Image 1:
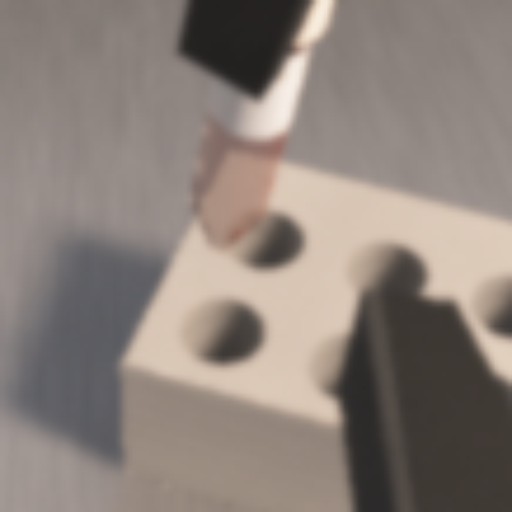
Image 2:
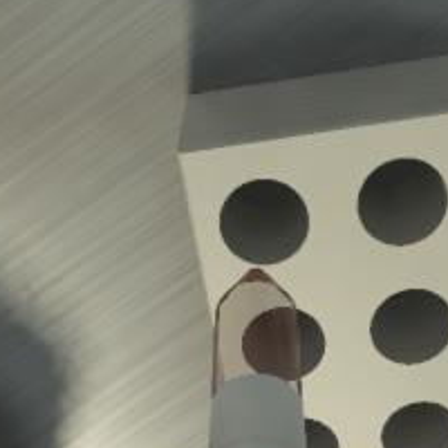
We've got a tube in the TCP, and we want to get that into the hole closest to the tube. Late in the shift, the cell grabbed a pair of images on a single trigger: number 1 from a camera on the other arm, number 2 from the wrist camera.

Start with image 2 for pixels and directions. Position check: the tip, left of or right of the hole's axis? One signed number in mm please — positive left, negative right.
1.5
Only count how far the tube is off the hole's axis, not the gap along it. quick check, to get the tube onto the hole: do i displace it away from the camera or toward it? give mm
away from the camera, 0.7 mm
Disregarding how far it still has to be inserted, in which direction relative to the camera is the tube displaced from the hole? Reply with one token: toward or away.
toward
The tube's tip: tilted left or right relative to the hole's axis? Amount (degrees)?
0 deg
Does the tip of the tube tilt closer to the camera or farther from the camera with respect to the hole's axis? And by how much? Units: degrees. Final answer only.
closer, 8 deg
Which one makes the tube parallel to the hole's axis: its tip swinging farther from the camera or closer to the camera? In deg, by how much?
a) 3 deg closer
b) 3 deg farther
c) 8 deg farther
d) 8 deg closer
c
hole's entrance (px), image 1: (222, 331)
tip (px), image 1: (218, 244)
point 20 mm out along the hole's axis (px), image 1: (225, 259)
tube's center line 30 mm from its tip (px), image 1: (245, 129)
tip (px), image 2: (256, 276)
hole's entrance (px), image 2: (264, 223)
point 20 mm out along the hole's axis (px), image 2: (265, 267)
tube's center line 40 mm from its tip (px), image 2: (257, 435)
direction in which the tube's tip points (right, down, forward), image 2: [-0.02, -0.68, 0.73]
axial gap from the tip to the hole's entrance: 25.1 mm
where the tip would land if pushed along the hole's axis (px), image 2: (255, 219)
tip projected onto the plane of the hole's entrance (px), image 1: (215, 335)
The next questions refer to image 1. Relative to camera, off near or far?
Near
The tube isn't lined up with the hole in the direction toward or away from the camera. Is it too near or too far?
Too near
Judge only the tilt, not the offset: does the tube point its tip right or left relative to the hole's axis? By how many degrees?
left, 7 deg
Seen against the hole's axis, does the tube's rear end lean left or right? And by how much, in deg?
right, 7 deg
